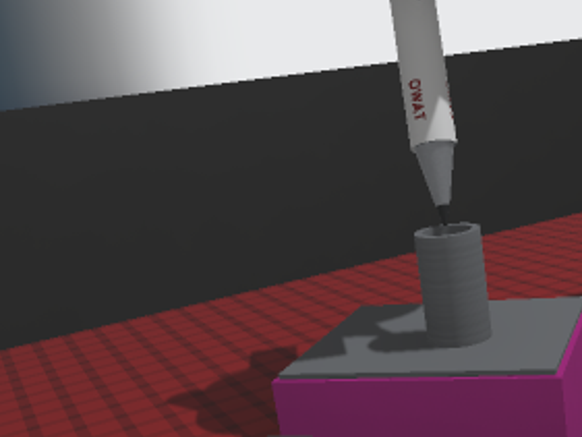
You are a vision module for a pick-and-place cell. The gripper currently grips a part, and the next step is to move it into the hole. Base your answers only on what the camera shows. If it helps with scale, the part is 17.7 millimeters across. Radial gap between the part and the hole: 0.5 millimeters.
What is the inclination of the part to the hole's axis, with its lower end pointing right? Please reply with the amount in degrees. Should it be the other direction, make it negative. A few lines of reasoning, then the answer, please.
Lower end at (445, 225)
50 mm back along its center line: (427, 98)
If it were straight, that would be at (429, 91)
The difference has a component of 3.4 px left
At about 2.67 px/mm, that's 3.4 / 2.67 = 1.3 mm
Its top leans asin(1.3 / 50) = 1° that way, so its lower end points right
So: 1
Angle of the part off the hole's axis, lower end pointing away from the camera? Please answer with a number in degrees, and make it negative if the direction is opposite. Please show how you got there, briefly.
If it were straight, the part would be seen about 80° from end-on
It's seen about 101° from end-on
Its top leans 101 - 80 = 21° farther from the camera, so its lower end points closer to the camera
So: -21
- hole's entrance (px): (446, 230)
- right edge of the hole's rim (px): (471, 227)
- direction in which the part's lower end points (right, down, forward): [0.14, 0.99, -0.10]
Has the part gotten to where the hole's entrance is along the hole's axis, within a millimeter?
yes
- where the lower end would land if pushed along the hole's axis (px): (445, 226)
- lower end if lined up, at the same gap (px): (446, 228)
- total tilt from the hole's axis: 21°
